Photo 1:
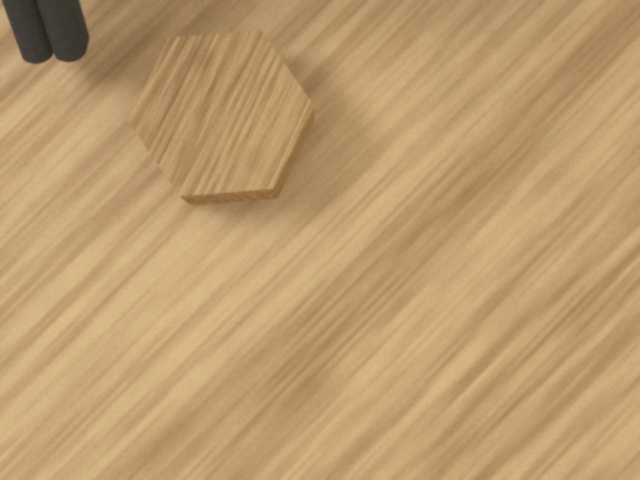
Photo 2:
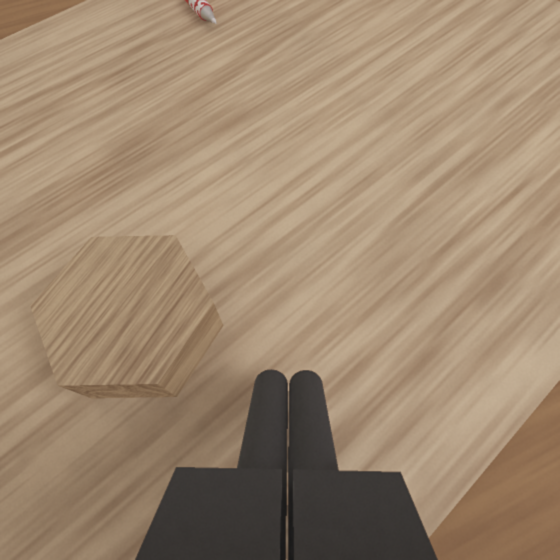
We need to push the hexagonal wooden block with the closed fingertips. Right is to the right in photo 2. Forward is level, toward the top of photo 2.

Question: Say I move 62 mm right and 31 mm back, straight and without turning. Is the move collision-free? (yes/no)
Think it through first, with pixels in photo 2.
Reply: Path of the gripper's tip: (288, 394) to (489, 498)
Height above the table: 16 mm to 16 mm
Nothing is in the way.
Answer: yes

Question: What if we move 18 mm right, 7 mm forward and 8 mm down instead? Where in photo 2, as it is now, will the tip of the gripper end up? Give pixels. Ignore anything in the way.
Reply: (336, 379)

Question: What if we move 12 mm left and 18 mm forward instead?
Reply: (256, 345)

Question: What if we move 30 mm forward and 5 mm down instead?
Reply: (287, 317)

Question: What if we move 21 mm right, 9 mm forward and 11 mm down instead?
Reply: (344, 375)

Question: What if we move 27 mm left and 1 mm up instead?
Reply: (210, 393)

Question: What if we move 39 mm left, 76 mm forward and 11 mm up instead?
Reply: (191, 198)
